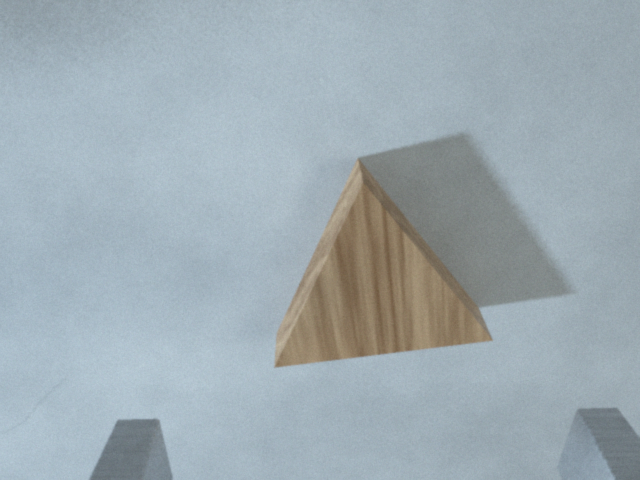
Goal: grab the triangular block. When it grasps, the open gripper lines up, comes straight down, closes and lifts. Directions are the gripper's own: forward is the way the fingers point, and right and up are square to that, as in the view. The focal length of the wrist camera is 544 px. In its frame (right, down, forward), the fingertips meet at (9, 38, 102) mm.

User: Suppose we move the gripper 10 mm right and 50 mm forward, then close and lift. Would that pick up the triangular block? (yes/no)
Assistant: no

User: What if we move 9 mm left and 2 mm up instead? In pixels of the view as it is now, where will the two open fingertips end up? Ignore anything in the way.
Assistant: (112, 444) and (518, 434)

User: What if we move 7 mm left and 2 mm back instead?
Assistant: (125, 458) and (531, 448)

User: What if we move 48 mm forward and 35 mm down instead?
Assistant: (219, 388) and (473, 382)

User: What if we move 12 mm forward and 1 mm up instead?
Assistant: (178, 399) and (543, 390)
